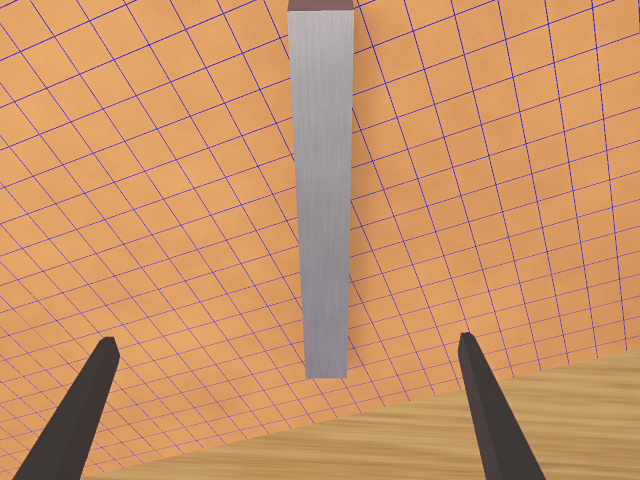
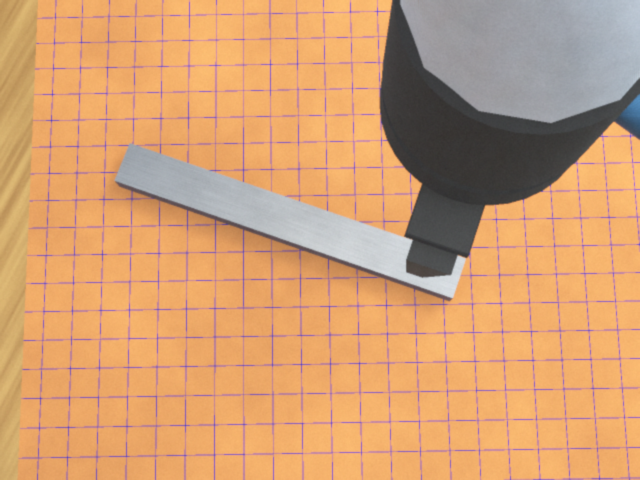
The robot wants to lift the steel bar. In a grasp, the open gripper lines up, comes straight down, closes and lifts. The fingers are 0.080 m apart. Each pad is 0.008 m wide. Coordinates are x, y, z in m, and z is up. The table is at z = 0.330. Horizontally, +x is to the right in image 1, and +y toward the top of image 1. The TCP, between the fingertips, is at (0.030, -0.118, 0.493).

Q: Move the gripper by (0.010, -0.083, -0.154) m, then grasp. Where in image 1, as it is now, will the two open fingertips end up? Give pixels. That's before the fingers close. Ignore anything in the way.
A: (250, 231) and (400, 229)

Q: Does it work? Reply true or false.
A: true

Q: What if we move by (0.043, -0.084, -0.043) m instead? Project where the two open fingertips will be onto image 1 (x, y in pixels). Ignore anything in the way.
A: (308, 409) and (518, 407)

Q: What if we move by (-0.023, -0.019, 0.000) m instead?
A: (41, 395) and (355, 392)

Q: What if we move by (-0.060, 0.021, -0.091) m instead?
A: (3, 99) and (239, 94)

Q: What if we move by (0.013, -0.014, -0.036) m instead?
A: (203, 285) and (471, 282)
